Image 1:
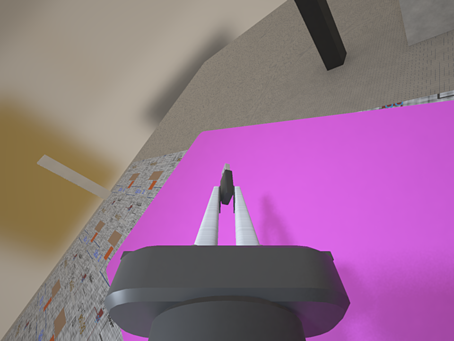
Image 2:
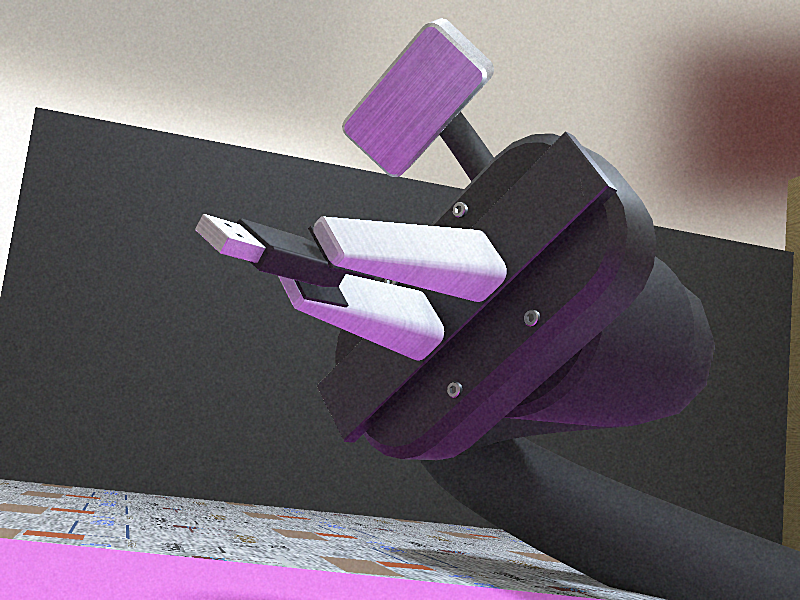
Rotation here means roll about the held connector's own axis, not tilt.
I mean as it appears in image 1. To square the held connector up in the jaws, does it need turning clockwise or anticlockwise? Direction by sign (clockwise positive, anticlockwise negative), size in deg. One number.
-18
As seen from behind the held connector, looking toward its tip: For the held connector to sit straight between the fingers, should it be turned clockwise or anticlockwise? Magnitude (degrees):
Anticlockwise, 18 degrees
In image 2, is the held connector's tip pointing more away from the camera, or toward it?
Toward
